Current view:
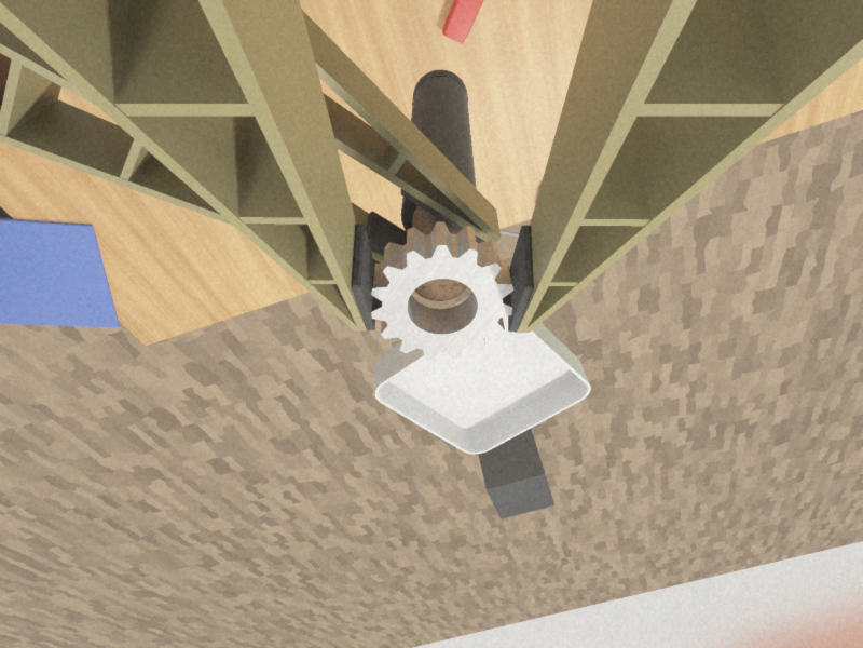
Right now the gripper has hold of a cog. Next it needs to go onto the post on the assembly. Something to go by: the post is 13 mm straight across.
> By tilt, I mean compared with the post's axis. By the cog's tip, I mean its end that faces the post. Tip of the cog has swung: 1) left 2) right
1

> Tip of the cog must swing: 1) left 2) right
2

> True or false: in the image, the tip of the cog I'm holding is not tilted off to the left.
False
